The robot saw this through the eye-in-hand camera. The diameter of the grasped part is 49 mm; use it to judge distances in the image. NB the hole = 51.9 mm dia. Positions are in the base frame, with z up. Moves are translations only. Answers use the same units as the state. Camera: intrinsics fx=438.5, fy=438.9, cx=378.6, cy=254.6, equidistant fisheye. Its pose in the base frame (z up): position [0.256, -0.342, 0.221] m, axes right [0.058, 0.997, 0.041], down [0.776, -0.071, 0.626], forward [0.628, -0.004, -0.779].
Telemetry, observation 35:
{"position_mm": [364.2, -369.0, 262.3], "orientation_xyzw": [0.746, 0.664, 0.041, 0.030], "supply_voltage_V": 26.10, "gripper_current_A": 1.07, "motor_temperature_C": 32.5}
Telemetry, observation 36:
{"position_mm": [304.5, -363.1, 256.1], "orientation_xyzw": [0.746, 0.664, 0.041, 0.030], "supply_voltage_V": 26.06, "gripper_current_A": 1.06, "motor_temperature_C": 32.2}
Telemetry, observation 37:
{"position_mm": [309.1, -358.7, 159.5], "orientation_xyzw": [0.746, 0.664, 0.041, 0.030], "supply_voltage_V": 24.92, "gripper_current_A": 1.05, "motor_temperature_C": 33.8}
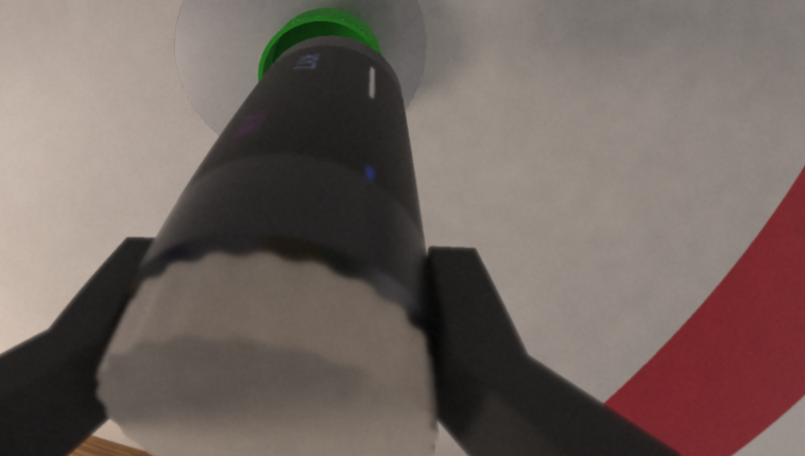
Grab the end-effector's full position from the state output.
[309.1, -358.7, 159.5]
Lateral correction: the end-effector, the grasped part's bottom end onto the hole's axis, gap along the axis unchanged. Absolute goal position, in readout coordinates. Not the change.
[311.7, -366.2, 159.5]
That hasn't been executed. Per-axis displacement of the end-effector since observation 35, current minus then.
[-55.1, 10.3, -102.8]
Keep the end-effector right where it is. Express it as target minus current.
[0.0, 0.0, 0.0]
